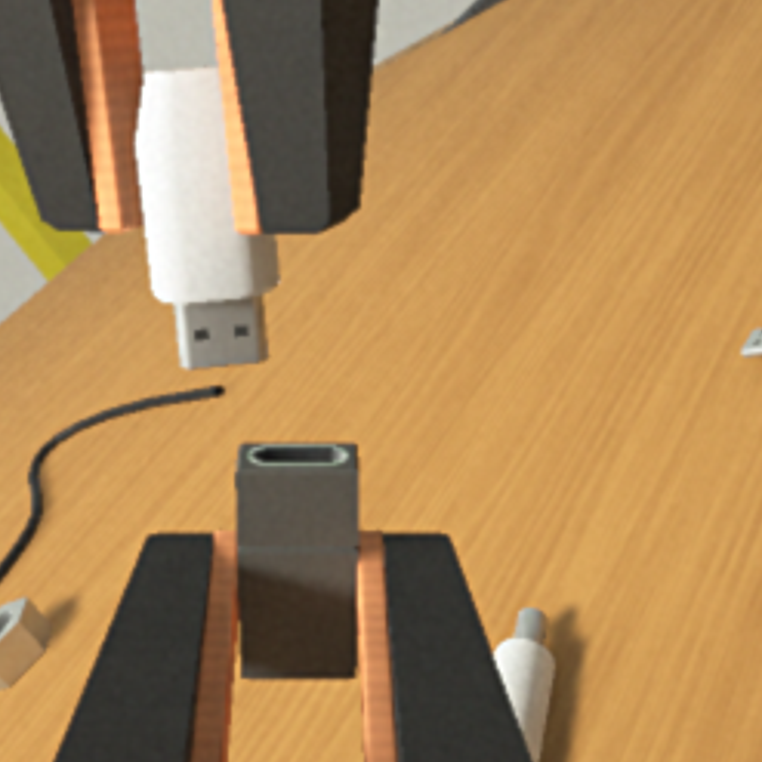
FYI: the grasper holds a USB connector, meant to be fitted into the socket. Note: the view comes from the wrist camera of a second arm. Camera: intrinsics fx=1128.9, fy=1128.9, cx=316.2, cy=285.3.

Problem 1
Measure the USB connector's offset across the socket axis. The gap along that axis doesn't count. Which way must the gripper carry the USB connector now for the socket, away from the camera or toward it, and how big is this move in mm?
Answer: Toward the camera, 2.9 mm.

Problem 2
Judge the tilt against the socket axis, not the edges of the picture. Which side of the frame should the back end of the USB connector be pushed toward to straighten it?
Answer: Right

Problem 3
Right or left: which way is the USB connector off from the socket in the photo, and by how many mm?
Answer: Left, 6.6 mm

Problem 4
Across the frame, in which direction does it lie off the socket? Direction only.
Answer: left

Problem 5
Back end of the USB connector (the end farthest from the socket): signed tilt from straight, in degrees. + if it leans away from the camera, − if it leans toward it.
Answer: 7°

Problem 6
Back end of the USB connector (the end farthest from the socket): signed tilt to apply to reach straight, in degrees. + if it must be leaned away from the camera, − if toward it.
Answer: -7°
